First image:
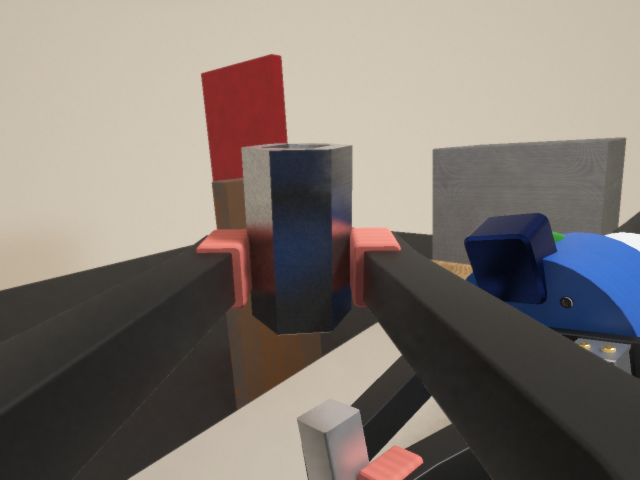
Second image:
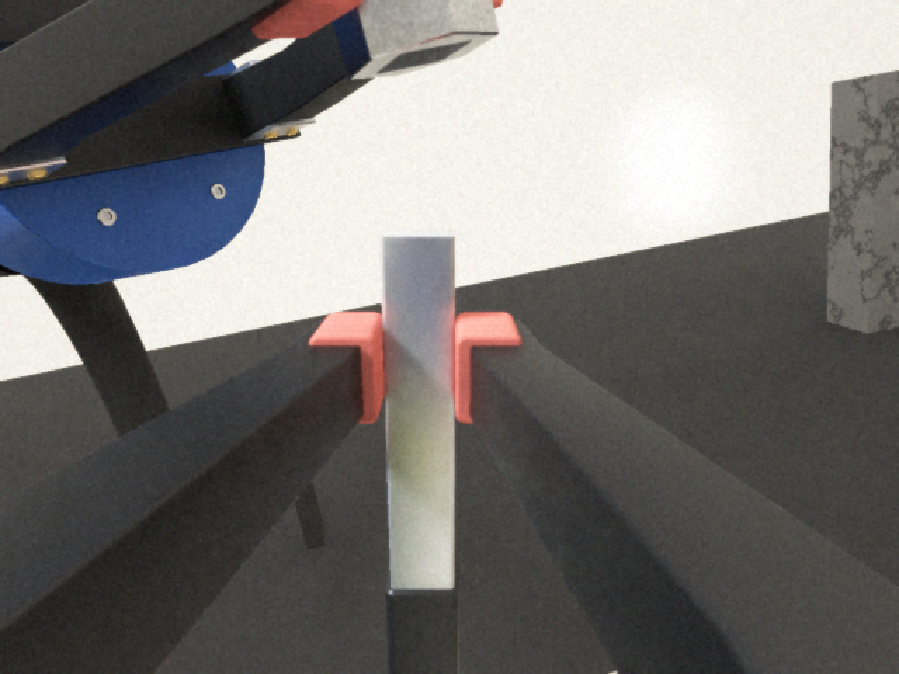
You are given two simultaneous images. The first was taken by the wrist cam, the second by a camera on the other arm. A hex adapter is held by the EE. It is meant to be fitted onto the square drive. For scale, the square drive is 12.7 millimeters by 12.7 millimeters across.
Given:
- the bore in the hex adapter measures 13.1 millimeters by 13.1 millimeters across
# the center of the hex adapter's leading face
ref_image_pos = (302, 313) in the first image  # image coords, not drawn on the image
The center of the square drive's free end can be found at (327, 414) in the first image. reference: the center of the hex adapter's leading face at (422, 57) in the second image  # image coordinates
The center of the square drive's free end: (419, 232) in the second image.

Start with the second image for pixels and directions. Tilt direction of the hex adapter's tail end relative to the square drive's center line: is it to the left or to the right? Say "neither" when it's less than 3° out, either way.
left

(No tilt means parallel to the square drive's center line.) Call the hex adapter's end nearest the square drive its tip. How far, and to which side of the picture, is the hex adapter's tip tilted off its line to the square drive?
14.6° to the right

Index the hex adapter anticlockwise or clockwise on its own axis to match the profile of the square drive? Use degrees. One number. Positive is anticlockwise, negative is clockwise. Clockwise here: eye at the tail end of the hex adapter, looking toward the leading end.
-25.2

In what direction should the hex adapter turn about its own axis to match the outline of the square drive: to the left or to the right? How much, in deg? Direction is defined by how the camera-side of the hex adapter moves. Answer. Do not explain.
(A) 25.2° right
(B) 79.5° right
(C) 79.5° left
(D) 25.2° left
D

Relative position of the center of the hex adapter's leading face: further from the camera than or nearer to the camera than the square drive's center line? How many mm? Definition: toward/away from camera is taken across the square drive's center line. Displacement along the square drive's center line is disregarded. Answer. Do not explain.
1 mm further

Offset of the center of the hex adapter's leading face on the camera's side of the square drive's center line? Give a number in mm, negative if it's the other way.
-1
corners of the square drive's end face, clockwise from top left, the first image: (295, 418), (330, 398), (360, 410), (325, 433)
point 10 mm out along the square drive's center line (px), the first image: (320, 379)
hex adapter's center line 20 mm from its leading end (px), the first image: (300, 239)
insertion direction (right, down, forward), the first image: [0.18, 0.98, 0.09]
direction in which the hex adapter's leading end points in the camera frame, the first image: [0.01, 0.96, 0.28]
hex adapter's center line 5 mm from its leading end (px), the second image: (414, 25)
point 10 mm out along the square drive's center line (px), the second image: (418, 174)
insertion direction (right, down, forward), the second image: [0.00, 0.96, 0.27]
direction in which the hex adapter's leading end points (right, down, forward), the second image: [0.25, 0.93, 0.27]
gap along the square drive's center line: 29 mm
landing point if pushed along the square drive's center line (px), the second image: (424, 232)
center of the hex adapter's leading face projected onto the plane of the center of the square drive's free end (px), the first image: (322, 415)

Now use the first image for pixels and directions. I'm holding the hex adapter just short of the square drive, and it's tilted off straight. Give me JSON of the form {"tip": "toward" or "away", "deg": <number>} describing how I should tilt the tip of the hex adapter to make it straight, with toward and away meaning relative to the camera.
{"tip": "toward", "deg": 11.8}

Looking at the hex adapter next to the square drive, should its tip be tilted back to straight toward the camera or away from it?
Its tip should be tilted back toward the camera.
